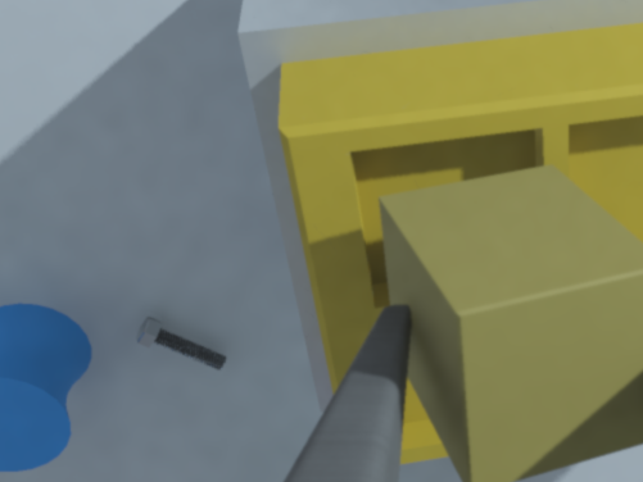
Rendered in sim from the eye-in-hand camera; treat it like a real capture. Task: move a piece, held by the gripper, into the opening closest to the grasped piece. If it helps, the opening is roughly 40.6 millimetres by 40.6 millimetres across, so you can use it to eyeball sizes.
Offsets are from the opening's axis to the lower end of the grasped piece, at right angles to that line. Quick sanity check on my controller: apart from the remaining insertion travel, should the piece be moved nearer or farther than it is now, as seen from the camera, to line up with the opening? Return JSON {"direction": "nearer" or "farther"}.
{"direction": "nearer"}
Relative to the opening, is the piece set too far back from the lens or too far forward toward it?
Too far back from the lens, 3 mm.
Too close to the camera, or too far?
Too far.
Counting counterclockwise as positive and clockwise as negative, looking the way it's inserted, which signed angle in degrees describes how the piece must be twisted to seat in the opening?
2°
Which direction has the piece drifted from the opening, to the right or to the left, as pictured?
It has drifted to the right.
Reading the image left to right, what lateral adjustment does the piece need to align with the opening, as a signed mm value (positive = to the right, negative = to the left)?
-1 mm
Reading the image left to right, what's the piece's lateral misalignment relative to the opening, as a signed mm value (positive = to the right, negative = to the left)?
+1 mm
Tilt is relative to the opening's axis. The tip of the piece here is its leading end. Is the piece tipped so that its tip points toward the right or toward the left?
Its tip points toward the left.
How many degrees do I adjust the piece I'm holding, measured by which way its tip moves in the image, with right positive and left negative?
12°
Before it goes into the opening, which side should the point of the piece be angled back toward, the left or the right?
It should be angled back toward the right.
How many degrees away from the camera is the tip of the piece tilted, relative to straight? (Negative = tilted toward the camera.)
4°
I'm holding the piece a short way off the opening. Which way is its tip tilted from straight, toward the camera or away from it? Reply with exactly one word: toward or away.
away
